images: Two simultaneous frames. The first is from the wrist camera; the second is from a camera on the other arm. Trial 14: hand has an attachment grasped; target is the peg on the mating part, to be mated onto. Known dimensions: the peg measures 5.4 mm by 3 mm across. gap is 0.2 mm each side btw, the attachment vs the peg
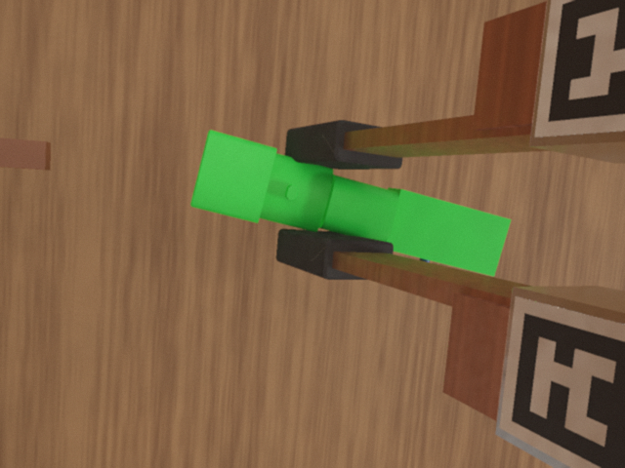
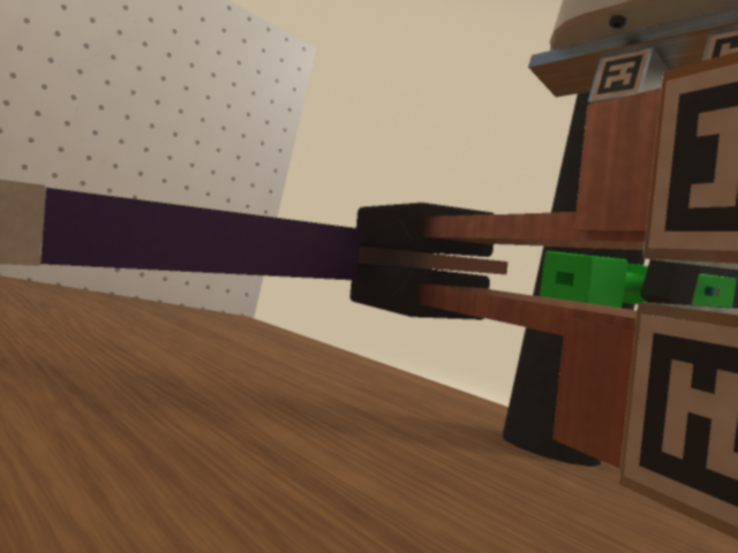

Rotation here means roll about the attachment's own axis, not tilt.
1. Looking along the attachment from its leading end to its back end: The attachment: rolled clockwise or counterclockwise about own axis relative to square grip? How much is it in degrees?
2 deg clockwise
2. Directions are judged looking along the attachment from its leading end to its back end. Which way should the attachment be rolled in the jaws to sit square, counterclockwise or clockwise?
counterclockwise
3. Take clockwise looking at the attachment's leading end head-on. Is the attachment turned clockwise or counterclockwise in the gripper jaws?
clockwise
